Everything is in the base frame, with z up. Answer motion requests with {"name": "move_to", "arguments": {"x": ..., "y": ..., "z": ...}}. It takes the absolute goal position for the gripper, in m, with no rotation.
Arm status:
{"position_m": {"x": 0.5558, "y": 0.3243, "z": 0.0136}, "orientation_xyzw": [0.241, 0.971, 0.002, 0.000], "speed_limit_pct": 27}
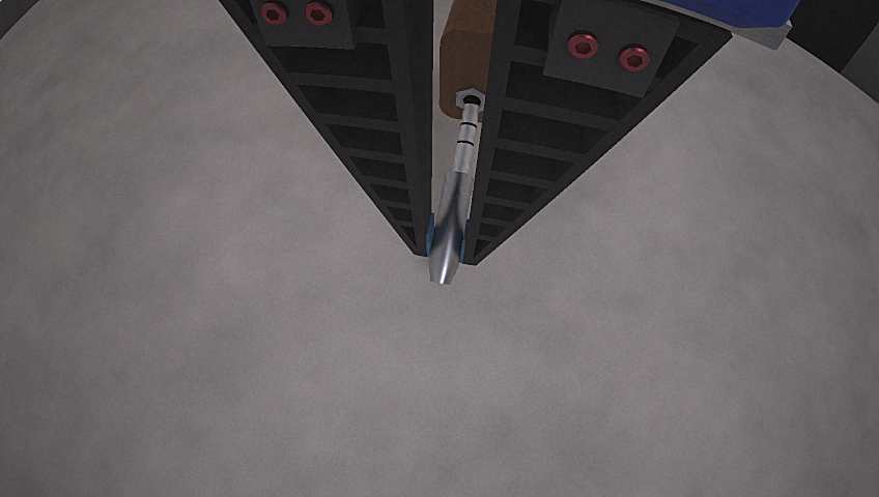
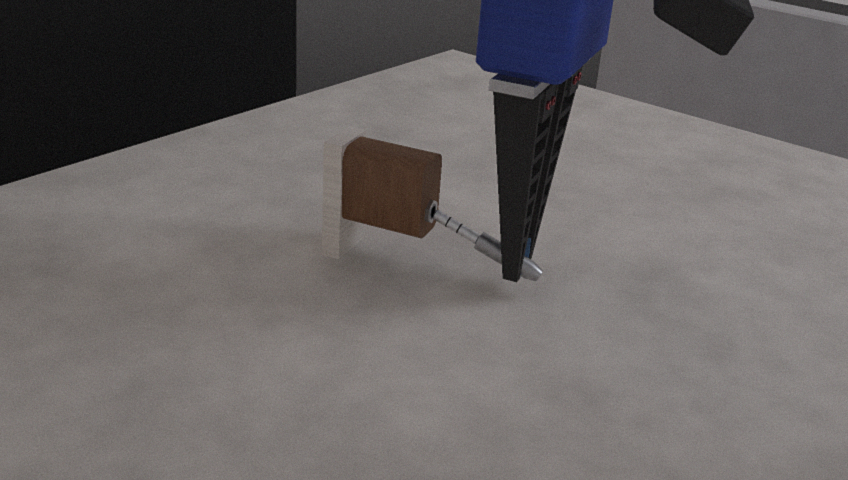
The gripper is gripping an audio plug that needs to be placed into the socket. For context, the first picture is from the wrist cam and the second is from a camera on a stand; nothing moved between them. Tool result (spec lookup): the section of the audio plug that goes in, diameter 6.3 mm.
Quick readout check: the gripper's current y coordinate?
0.3243 m
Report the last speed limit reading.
27%
